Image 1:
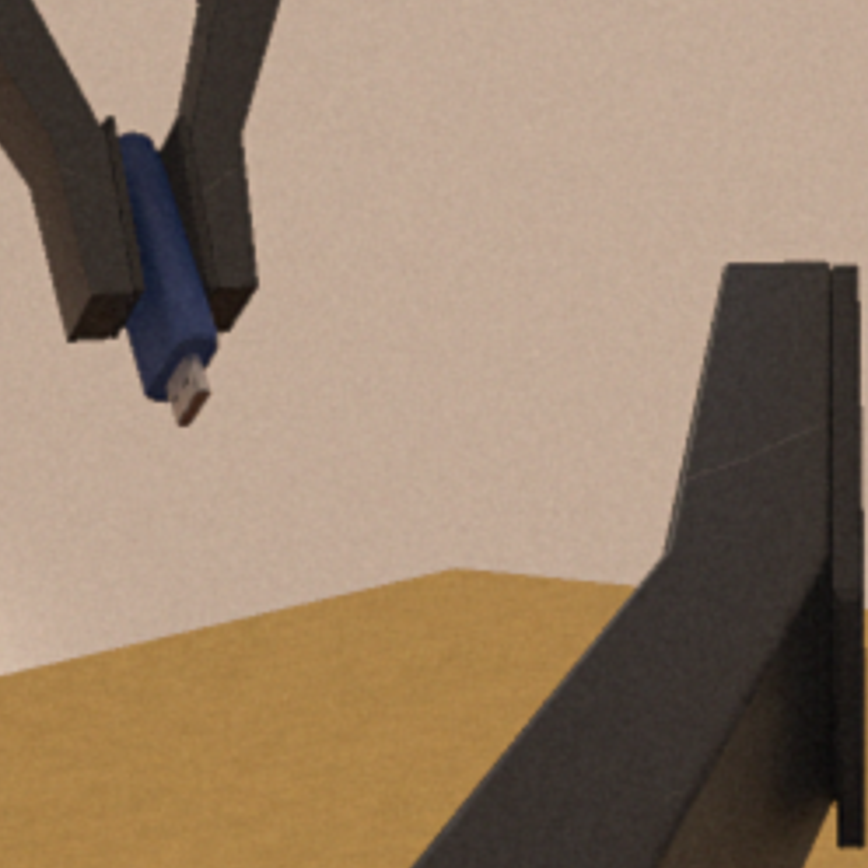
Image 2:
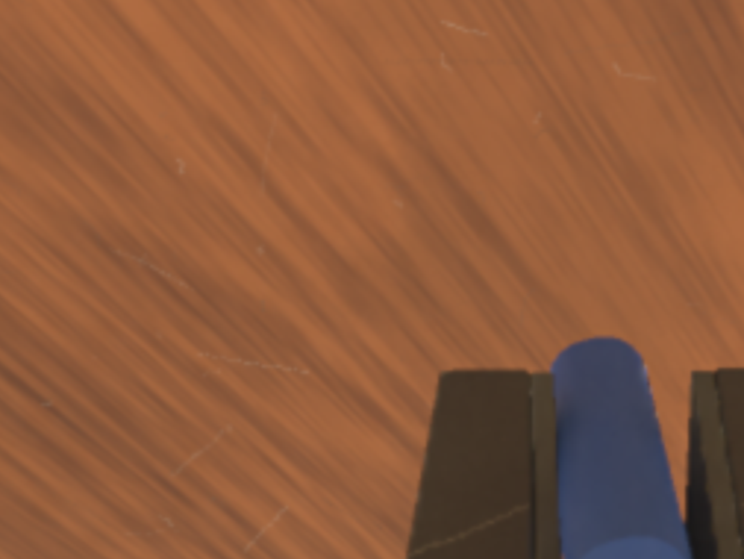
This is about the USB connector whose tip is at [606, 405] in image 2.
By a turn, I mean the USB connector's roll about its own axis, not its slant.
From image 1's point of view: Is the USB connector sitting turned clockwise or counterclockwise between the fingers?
clockwise

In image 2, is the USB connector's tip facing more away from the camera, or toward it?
away

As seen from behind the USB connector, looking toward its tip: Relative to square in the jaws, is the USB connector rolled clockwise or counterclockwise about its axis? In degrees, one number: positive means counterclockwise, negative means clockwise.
13

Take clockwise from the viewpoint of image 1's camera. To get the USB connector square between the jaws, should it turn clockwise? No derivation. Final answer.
no
